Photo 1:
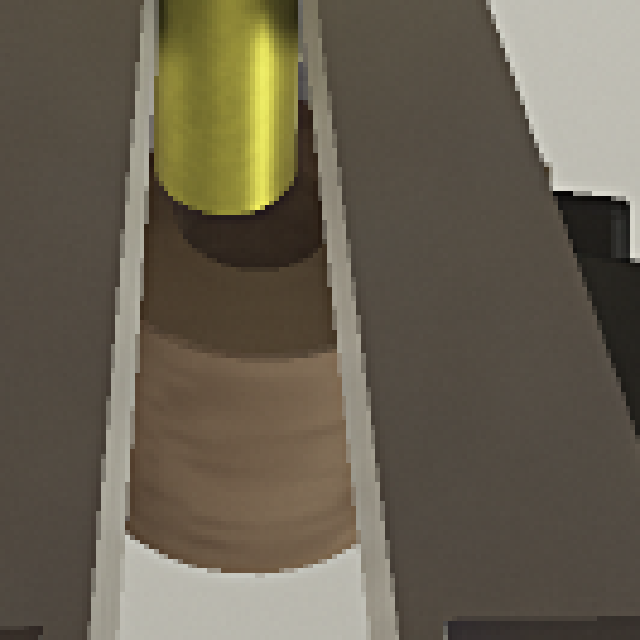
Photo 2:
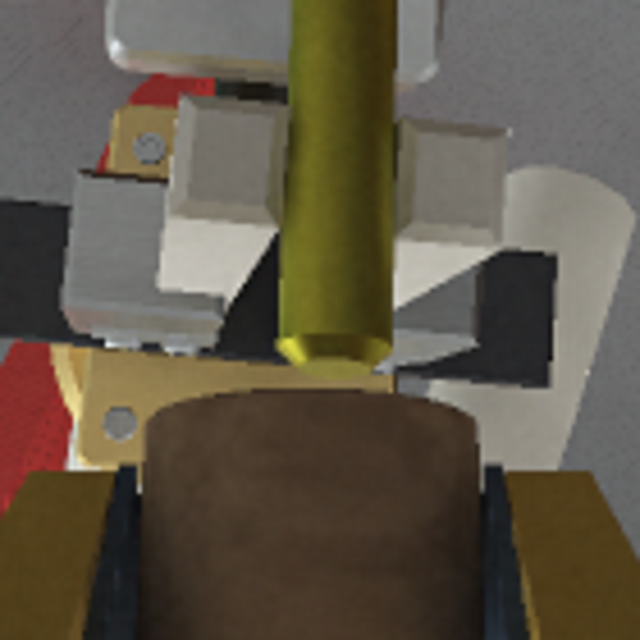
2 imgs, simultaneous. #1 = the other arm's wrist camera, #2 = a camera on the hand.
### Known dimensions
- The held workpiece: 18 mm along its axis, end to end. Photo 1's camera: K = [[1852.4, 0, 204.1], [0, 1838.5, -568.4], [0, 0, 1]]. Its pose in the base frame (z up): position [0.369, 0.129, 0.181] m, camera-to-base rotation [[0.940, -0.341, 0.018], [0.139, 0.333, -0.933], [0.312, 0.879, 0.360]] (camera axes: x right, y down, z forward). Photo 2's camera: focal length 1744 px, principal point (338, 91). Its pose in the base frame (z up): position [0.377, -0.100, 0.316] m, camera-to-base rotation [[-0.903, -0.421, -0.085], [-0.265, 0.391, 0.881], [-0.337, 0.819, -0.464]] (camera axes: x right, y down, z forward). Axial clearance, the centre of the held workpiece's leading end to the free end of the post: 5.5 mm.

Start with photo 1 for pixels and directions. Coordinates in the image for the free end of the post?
(224, 182)

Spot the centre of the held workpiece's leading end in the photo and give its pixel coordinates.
(253, 211)

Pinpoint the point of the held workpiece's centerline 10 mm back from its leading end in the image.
(247, 325)

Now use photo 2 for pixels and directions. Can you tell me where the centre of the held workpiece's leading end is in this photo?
(311, 425)

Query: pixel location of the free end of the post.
(334, 369)

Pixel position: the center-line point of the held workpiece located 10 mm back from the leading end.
(310, 559)

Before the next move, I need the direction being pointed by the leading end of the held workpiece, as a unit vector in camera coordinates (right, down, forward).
[0.00, -0.92, 0.39]

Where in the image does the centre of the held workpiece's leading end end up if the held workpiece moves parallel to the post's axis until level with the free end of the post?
(313, 355)

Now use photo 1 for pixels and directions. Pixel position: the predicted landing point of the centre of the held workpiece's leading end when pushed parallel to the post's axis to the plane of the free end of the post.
(255, 146)

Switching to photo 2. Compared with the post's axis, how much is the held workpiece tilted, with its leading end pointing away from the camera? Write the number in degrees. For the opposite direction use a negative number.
-1

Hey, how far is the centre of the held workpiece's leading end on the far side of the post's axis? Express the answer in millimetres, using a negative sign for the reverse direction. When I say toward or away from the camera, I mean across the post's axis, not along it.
-3.7

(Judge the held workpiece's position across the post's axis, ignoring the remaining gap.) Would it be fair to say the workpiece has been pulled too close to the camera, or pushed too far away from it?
pulled
